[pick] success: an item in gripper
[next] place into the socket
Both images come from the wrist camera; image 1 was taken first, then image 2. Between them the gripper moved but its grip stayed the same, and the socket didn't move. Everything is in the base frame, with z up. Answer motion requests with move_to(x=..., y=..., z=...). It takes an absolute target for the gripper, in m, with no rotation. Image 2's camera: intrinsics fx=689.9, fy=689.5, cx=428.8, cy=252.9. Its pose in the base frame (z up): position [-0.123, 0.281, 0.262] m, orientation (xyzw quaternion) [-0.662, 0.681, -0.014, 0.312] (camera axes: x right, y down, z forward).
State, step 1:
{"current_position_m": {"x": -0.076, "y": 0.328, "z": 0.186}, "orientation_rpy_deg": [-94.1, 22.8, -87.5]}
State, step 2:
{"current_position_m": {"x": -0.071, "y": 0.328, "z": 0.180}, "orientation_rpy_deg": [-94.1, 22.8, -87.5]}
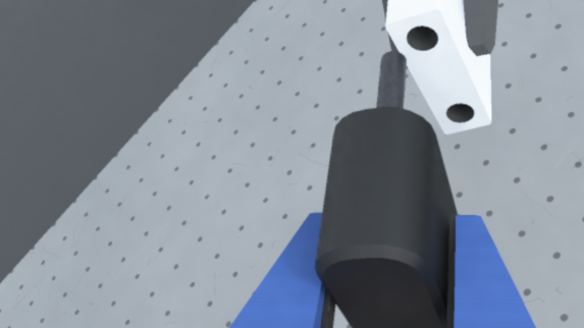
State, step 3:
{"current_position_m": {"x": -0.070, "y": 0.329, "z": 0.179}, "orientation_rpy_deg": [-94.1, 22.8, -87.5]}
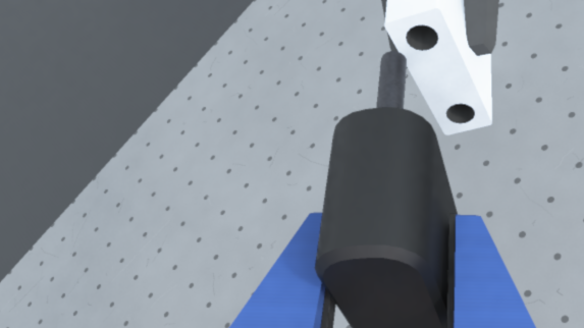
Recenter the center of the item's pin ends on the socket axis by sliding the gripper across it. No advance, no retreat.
move_to(x=-0.069, y=0.321, z=0.181)
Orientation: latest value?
[-94.1, 22.8, -87.5]
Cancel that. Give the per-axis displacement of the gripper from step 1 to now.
{"x": 0.006, "y": 0.001, "z": -0.007}
